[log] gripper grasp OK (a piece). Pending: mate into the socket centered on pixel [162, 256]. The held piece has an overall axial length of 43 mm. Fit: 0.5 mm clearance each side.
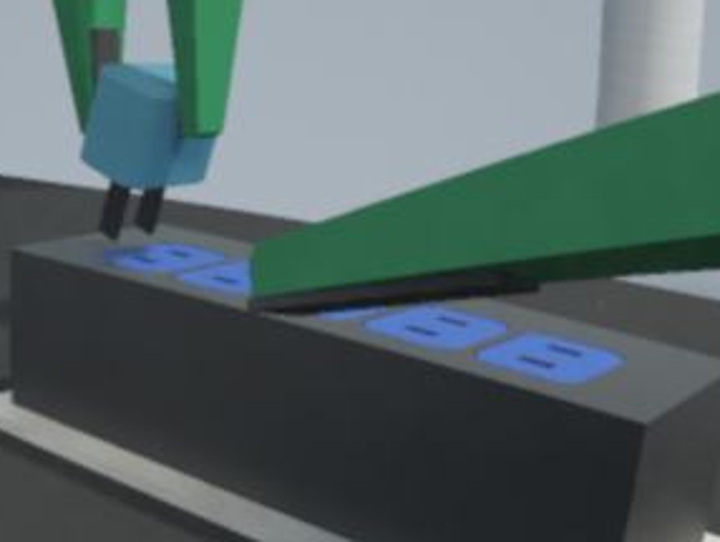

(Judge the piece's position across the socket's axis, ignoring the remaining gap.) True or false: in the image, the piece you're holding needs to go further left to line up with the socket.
False
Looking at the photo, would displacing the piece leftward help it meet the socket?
No
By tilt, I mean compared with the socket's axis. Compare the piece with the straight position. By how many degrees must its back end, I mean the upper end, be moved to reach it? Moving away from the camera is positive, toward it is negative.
+12°
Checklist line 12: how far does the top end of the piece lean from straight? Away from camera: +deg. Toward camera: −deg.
-12°
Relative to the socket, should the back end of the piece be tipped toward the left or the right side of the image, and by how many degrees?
Toward the left side, 12 degrees
